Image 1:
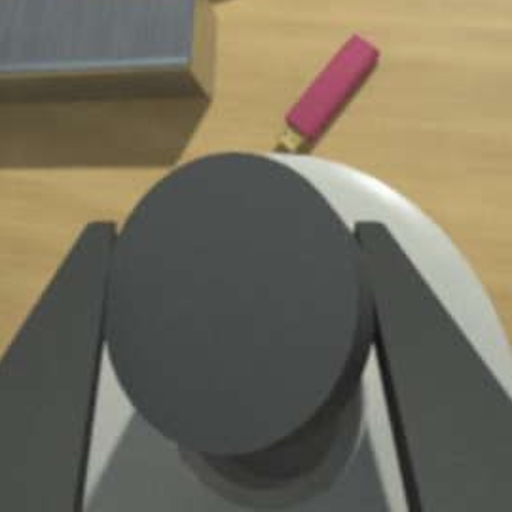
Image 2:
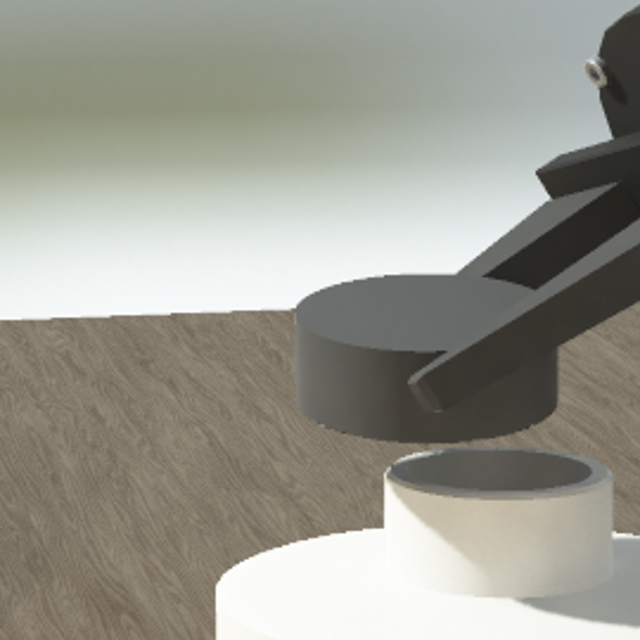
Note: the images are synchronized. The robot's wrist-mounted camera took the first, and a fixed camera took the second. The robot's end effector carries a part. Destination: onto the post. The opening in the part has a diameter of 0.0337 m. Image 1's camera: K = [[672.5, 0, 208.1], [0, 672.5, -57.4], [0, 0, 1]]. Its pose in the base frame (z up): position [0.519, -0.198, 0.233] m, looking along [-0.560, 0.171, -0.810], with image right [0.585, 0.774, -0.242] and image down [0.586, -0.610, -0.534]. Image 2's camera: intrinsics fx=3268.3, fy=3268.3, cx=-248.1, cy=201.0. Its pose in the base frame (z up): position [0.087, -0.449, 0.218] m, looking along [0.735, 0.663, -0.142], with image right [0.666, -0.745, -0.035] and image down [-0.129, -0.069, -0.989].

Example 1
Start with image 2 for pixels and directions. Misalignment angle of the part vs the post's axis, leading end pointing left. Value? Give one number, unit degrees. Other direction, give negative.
0
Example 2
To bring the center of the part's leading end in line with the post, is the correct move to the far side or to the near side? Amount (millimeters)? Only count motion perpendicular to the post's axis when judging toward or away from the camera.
2.9 mm to the far side
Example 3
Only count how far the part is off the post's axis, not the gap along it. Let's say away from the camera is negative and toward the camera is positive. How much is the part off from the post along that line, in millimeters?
+2.9 mm
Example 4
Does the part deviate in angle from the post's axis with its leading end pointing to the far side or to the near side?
Far side
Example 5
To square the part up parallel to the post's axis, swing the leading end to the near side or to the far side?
Near side
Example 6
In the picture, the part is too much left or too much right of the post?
Too much left
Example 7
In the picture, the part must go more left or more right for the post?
More right
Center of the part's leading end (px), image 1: (252, 301)
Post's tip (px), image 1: (258, 383)
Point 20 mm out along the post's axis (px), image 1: (231, 382)
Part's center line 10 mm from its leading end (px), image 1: (231, 290)
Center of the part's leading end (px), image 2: (426, 400)
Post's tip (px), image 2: (498, 469)
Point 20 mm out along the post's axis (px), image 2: (498, 335)
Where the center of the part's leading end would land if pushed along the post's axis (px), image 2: (426, 473)
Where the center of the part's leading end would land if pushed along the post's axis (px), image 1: (264, 307)
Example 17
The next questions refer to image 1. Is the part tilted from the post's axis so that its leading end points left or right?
Right
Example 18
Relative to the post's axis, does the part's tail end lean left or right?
Left
